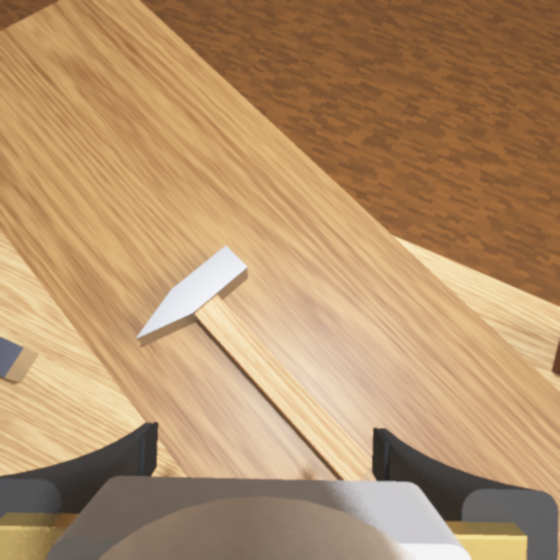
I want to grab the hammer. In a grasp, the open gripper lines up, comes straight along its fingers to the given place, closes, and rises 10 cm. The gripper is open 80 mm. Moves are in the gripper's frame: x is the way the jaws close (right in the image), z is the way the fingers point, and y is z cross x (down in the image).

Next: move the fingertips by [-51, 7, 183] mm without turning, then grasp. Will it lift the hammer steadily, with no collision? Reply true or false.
false

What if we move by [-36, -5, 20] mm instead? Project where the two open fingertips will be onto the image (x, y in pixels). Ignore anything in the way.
[83, 414] and [276, 418]

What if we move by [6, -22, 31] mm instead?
[190, 370] and [370, 375]

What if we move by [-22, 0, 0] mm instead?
[98, 443] and [314, 448]
